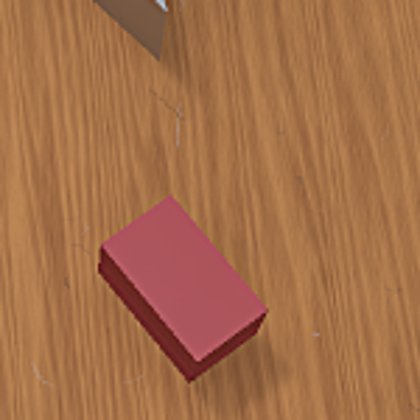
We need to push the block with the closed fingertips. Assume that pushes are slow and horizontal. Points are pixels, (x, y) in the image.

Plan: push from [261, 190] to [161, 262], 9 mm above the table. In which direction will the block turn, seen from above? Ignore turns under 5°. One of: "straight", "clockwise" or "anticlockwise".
anticlockwise

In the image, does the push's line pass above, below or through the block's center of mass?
Above it

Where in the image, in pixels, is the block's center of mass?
[180, 290]

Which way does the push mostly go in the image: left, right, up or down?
left
